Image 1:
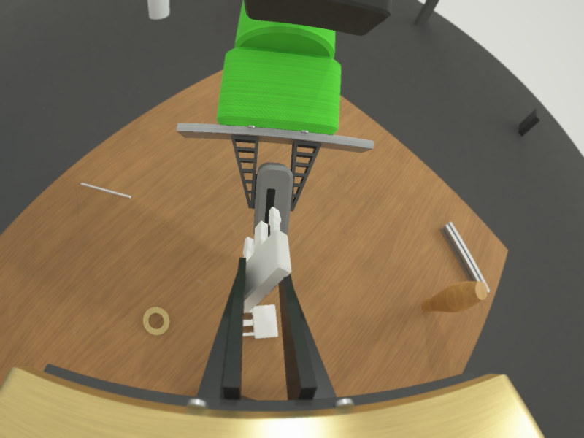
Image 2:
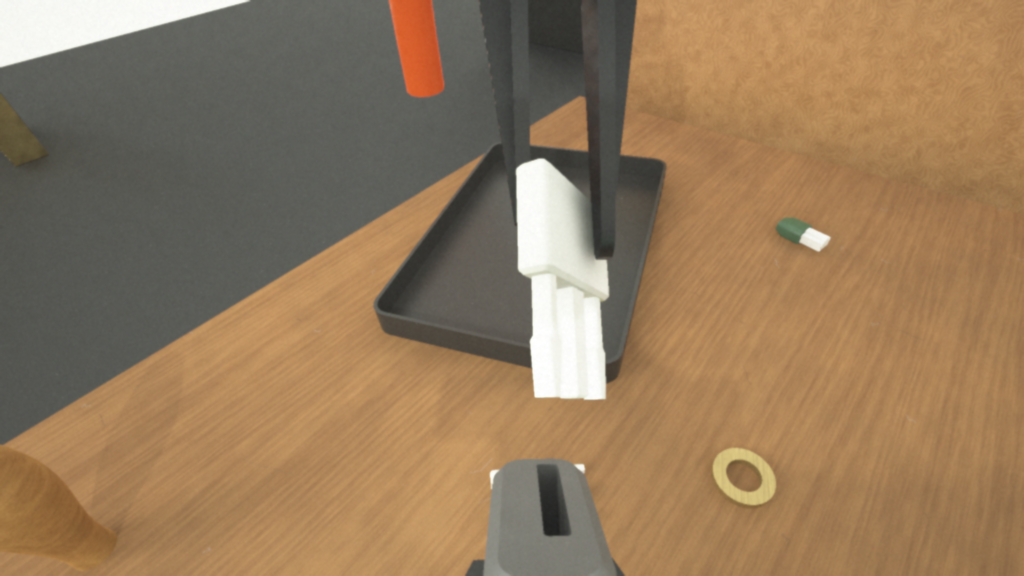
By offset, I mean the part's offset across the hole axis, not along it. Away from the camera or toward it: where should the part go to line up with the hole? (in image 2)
Toward it
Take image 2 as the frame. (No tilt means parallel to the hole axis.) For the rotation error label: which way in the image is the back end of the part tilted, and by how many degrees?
Left, 2°
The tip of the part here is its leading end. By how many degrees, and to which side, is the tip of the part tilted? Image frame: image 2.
2° to the right
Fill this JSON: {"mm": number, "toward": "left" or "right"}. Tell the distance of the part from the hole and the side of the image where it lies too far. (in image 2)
{"mm": 4.7, "toward": "right"}
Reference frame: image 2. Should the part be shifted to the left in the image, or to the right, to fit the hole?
It should be shifted to the left.
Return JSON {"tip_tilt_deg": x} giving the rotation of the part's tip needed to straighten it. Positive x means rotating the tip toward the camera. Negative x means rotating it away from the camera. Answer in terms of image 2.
{"tip_tilt_deg": -18}
